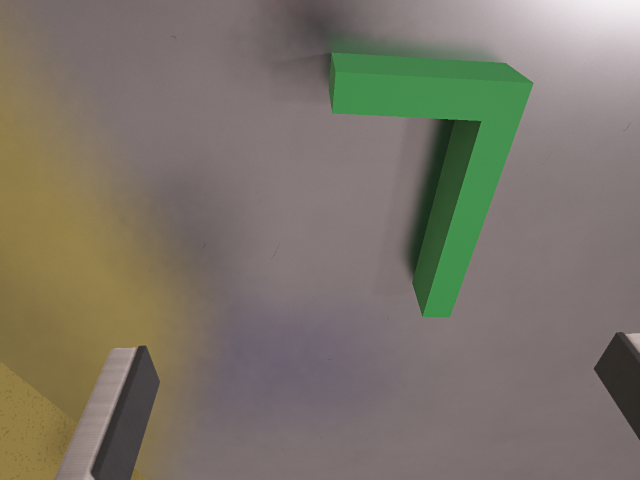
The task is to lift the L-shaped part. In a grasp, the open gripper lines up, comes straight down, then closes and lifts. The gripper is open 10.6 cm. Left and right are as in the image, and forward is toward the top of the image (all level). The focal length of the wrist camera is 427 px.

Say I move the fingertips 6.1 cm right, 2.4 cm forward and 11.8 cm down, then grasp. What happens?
A finger hits the L-shaped part on the way in.

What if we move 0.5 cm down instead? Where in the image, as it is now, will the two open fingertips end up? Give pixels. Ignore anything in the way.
[159, 346] and [591, 333]

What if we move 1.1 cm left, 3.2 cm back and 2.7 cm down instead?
[165, 354] and [485, 345]

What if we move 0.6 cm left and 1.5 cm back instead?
[144, 401] and [557, 388]
